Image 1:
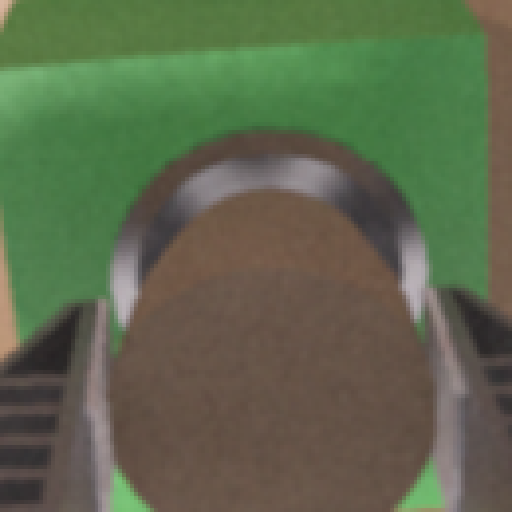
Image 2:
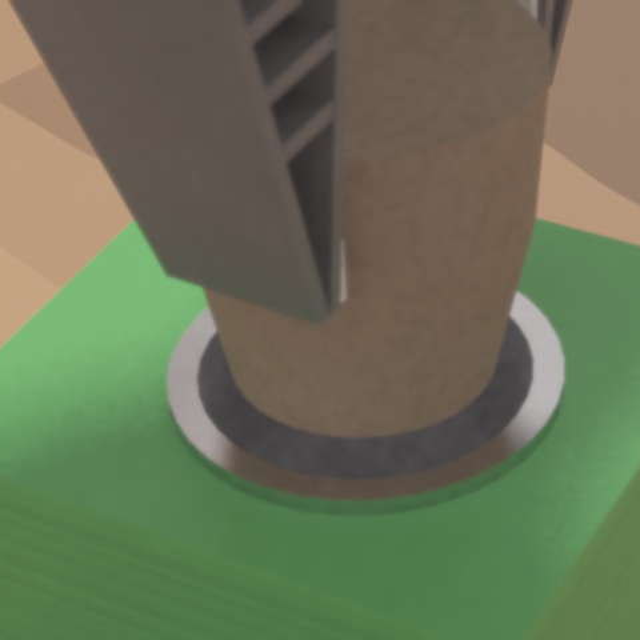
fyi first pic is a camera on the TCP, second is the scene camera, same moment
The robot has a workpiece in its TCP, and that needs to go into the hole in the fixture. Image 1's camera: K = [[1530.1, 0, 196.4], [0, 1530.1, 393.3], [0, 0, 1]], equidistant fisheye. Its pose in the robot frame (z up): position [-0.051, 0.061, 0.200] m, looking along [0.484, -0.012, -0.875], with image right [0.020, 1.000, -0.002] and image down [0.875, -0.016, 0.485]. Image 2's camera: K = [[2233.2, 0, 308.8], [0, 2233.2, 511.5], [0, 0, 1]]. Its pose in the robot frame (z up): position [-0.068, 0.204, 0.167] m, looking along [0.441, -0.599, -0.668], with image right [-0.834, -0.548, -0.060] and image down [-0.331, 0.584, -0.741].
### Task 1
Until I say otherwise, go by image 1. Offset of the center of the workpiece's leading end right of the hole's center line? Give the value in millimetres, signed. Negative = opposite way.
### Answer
0

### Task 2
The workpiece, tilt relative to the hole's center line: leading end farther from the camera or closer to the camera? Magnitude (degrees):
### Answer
0°

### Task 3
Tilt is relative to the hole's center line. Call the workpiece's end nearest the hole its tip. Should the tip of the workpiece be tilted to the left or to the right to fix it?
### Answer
The tip should be tilted to the left.

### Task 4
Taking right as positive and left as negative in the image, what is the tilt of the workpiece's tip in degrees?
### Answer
2°
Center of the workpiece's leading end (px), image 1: [270, 286]
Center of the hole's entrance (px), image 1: [270, 280]
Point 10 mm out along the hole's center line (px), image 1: [273, 317]
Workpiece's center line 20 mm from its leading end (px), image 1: [271, 367]
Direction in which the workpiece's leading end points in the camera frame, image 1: [0.04, -0.49, 0.87]
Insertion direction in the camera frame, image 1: [0.00, -0.48, 0.87]
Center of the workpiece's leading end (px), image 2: [363, 354]
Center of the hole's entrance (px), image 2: [364, 368]
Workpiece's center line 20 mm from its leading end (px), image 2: [357, 170]
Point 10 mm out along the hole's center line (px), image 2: [360, 281]
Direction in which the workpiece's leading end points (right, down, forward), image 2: [0.04, 0.76, 0.65]
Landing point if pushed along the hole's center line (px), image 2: [364, 367]
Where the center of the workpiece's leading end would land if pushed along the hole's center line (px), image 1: [269, 280]
